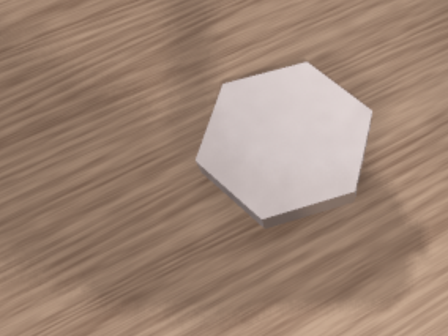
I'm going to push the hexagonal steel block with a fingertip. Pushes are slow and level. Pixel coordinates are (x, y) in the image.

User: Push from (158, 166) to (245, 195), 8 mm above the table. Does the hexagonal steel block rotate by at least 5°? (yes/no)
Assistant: yes
